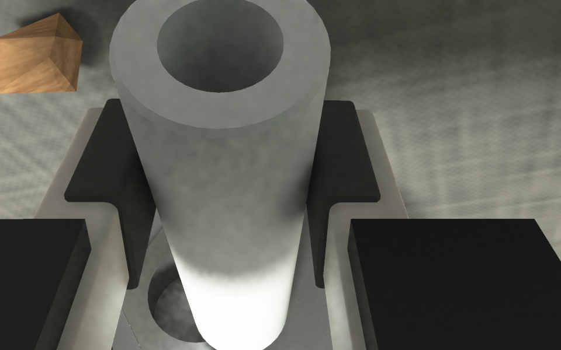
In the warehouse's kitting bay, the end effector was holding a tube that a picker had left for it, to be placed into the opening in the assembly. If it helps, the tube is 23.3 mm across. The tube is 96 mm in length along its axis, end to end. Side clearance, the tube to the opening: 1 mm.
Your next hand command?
Swing the tube's back end 3 deg right and 2 deg to the far side, pivoting on its tip. Move the tube 1.07 cm left and 0.47 cm to the far side. Then push it straight in.
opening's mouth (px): (198, 293)
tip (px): (240, 307)
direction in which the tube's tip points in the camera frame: [-0.04, 0.49, 0.87]
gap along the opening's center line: 0.23 cm
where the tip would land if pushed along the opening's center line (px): (240, 310)
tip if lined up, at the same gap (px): (198, 289)
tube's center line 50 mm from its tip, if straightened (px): (251, 214)
